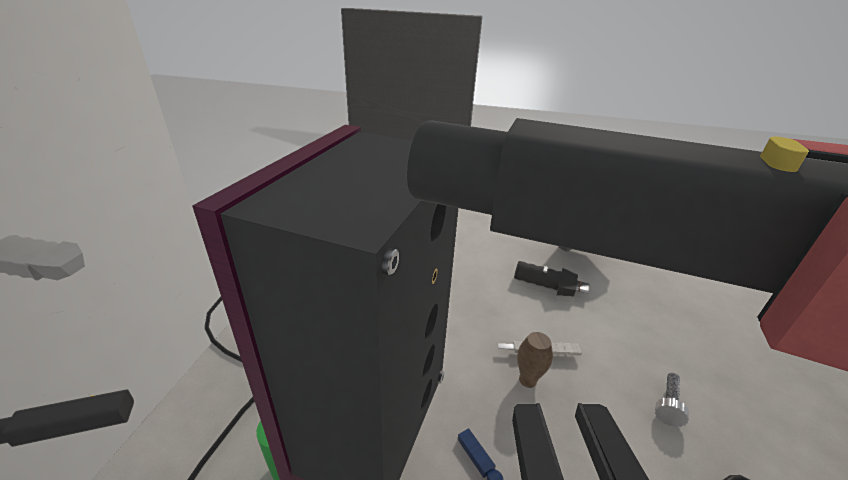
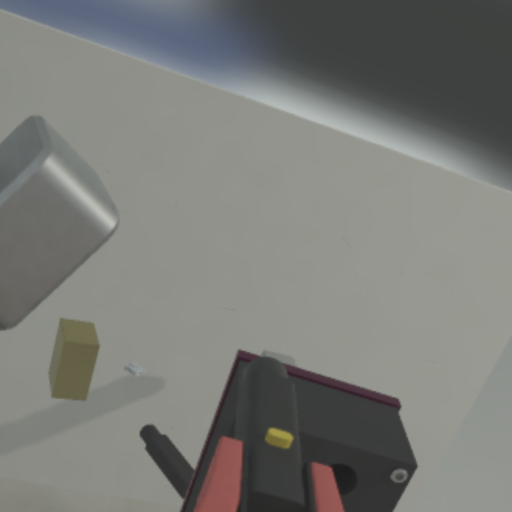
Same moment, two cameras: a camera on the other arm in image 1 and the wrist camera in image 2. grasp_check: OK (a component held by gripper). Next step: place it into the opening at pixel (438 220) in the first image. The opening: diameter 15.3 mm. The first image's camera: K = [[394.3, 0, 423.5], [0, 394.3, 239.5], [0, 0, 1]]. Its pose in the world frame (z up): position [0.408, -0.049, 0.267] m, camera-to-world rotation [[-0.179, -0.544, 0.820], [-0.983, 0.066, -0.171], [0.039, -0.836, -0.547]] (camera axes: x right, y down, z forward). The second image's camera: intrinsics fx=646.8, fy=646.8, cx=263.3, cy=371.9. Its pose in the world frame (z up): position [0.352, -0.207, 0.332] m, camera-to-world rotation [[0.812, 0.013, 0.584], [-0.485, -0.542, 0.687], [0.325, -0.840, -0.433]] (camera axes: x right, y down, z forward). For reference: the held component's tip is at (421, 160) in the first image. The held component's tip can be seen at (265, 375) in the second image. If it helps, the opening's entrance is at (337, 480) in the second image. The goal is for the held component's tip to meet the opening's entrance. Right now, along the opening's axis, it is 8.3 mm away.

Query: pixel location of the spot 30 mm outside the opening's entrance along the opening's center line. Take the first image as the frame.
(530, 240)
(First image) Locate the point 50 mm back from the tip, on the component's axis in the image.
(727, 215)
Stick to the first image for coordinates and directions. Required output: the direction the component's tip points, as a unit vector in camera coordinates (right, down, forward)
[-0.94, -0.22, 0.27]
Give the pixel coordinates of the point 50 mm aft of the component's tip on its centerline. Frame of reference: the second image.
(265, 464)
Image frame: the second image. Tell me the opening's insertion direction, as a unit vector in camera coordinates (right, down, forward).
[0.00, -0.46, 0.89]
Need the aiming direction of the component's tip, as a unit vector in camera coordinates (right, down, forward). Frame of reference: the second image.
[0.00, -0.46, 0.89]
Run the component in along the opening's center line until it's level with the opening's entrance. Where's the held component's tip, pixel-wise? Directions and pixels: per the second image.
(265, 364)
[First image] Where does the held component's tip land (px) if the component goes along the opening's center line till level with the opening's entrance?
(381, 153)
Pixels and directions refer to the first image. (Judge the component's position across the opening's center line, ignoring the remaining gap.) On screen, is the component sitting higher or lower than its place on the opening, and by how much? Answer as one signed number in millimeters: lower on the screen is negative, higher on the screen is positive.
+13.2 mm
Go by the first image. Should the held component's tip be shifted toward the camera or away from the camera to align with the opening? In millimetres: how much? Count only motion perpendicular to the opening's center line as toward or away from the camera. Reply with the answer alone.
away, 54.2 mm
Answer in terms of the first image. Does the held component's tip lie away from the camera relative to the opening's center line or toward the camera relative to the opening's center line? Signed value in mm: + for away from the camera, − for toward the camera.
-54.2
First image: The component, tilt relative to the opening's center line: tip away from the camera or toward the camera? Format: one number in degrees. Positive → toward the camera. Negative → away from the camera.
0
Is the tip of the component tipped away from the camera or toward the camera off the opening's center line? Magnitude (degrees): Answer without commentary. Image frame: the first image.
0°
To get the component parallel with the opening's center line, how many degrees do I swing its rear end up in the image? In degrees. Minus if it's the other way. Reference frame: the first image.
0
